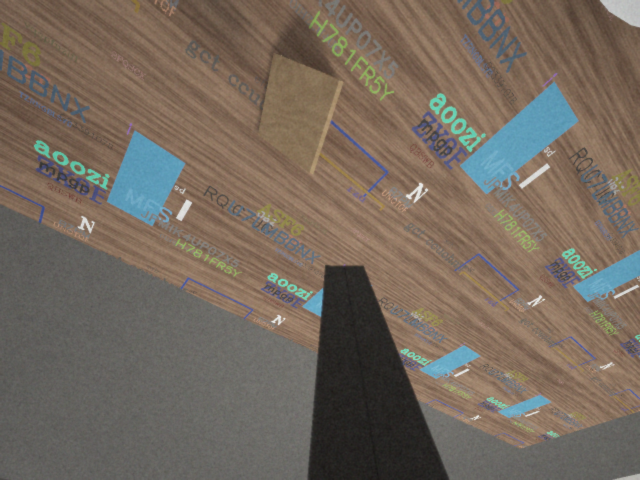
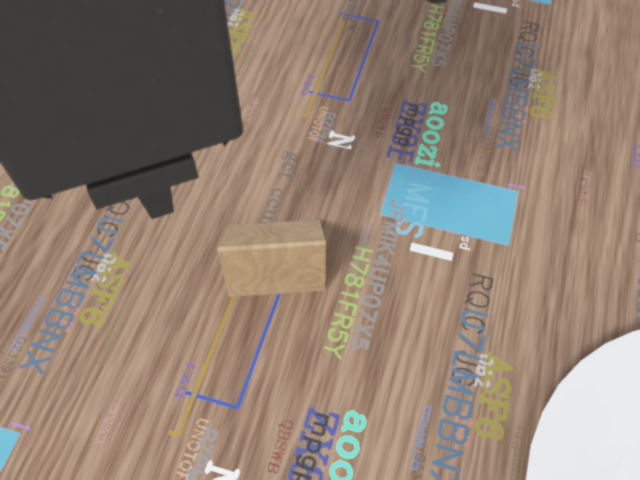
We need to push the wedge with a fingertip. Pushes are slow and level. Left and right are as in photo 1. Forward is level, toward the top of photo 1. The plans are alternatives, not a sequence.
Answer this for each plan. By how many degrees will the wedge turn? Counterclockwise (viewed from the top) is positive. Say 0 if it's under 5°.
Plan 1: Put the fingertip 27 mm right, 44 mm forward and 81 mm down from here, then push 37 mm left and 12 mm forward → 34
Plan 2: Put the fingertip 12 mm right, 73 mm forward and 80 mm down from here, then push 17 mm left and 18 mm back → 0
